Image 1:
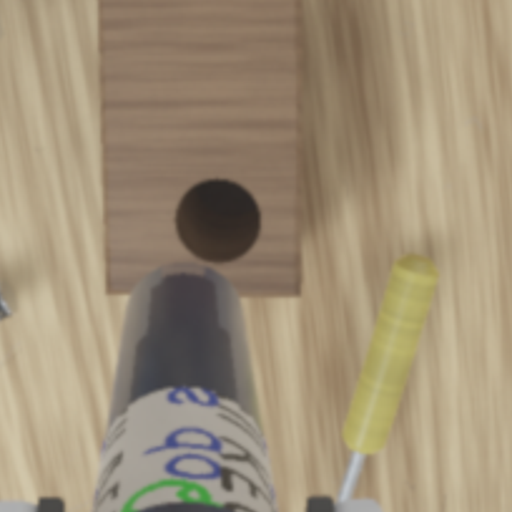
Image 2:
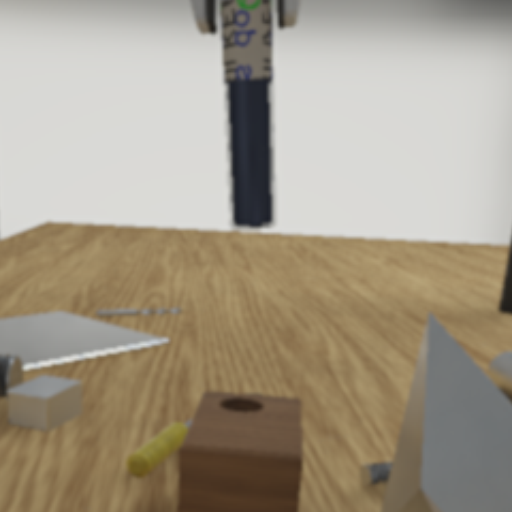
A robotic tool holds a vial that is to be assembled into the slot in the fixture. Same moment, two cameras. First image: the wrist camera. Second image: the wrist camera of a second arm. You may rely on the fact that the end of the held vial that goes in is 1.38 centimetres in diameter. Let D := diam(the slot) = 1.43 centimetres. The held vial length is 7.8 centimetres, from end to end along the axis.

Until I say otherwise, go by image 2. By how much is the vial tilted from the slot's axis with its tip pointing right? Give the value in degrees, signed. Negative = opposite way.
6
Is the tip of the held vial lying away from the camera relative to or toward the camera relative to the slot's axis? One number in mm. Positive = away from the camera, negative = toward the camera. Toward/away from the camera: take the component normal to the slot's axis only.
-1.6
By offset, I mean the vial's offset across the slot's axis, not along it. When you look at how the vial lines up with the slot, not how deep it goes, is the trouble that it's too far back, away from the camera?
No
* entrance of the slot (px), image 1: (218, 221)
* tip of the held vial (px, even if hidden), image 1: (184, 317)
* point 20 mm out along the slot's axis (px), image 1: (208, 252)
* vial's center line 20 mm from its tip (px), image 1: (184, 381)
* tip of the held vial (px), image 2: (253, 227)
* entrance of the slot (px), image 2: (241, 404)
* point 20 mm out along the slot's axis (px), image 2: (245, 343)
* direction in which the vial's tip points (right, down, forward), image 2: [0.05, 0.94, 0.33]
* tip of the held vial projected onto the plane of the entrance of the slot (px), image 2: (240, 406)
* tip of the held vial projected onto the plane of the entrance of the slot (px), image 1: (218, 211)
